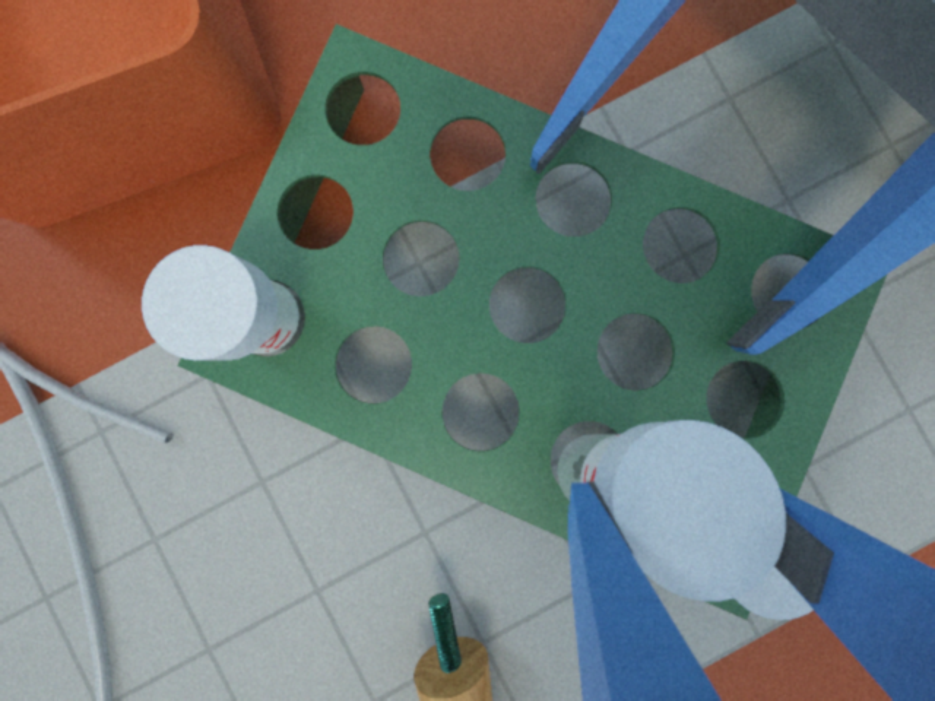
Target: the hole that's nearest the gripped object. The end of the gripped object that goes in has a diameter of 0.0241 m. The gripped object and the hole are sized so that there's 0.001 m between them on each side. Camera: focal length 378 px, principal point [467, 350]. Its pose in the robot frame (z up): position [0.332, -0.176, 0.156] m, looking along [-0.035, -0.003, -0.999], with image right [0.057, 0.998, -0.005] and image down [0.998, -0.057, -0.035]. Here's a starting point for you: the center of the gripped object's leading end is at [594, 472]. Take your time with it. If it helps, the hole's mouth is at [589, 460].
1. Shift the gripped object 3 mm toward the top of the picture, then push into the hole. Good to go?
Not yet. Tilt the gripped object's back end 10.4° toward the bottom of the picture, pivoting on its tip. Then make that move, and guide it straight in.
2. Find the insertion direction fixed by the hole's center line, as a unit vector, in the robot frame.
[0.00, 0.00, -1.00]
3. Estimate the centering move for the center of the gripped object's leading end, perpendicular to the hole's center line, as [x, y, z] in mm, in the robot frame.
[-2.6, 0.1, 0.0]
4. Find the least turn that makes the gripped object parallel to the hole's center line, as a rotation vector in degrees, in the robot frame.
[0, 10, 0]
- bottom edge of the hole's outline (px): [590, 500]
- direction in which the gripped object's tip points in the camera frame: [0.02, 0.22, 0.98]
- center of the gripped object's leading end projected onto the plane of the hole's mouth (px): [590, 468]
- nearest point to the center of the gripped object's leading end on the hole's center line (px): [594, 464]
